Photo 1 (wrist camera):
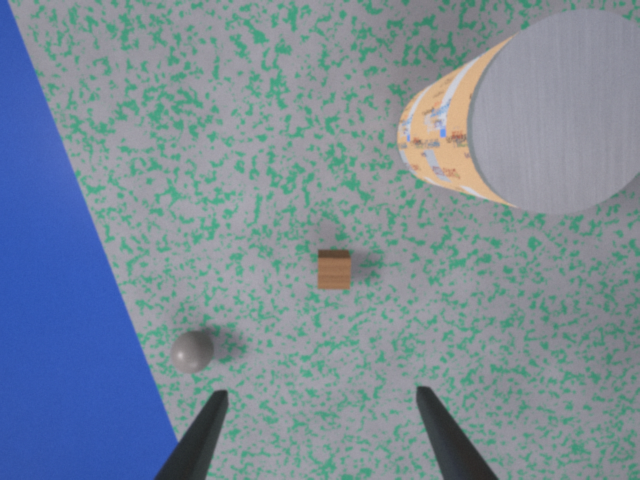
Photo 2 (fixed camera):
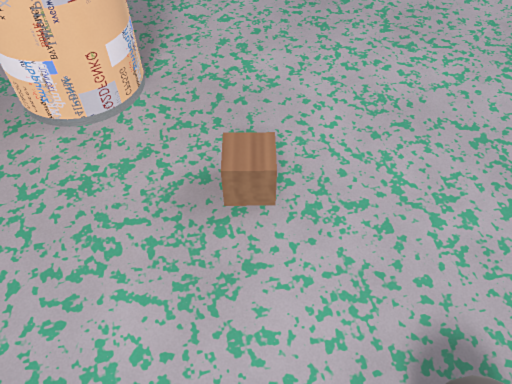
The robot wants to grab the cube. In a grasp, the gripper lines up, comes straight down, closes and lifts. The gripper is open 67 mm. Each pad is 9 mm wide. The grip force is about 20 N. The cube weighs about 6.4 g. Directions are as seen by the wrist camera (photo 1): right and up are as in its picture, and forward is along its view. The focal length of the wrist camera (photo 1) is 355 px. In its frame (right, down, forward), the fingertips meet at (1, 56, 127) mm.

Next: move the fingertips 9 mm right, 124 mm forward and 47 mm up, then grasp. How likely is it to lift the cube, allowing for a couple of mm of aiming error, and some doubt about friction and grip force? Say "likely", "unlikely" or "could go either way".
likely

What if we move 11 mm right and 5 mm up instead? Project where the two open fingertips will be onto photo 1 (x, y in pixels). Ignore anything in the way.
(258, 385) and (445, 381)

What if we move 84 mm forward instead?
(264, 335) and (377, 333)
